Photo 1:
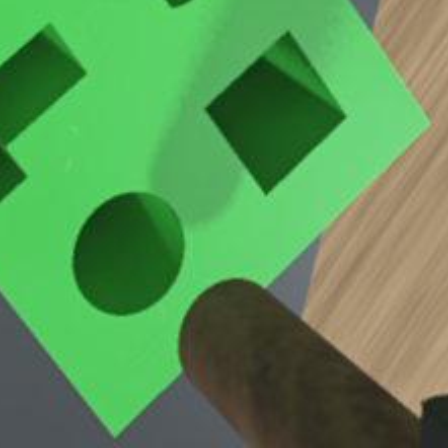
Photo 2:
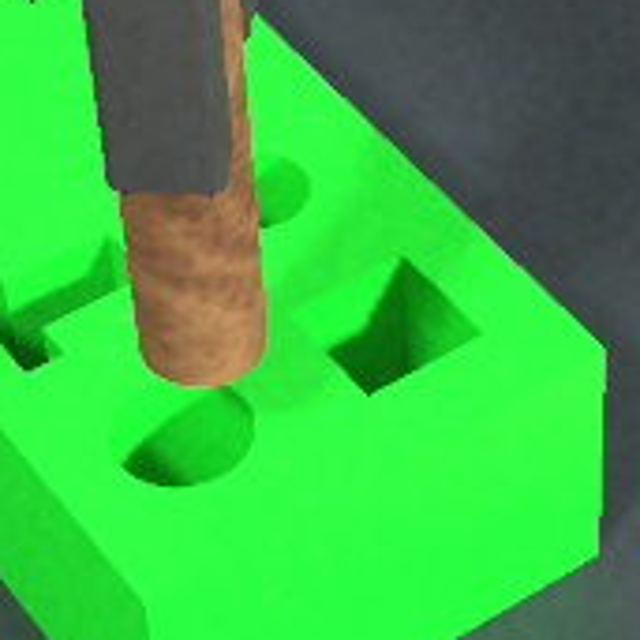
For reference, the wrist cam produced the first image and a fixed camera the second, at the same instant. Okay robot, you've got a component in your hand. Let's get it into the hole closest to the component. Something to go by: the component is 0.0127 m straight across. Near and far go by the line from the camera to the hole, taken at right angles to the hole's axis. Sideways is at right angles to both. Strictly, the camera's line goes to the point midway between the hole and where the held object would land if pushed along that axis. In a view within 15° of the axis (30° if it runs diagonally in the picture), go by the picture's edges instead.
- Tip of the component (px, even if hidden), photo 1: (223, 330)
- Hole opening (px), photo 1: (129, 253)
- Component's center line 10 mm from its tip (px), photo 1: (279, 384)
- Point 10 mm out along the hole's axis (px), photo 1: (172, 296)
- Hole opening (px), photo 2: (182, 431)
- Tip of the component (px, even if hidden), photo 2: (204, 347)
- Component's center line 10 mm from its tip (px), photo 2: (196, 275)
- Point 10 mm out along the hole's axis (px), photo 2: (173, 364)
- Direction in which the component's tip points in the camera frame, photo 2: [0.01, 0.68, 0.73]
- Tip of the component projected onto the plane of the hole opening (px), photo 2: (216, 445)
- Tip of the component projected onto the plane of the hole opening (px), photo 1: (156, 265)
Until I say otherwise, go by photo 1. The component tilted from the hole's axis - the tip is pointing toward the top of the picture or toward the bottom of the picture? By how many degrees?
0 degrees
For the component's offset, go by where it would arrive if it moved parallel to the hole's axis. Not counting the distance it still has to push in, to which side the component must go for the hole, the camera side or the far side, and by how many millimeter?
To the camera side, 4 mm.
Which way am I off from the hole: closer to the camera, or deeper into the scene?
Deeper into the scene.
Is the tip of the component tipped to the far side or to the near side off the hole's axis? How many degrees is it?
0 degrees
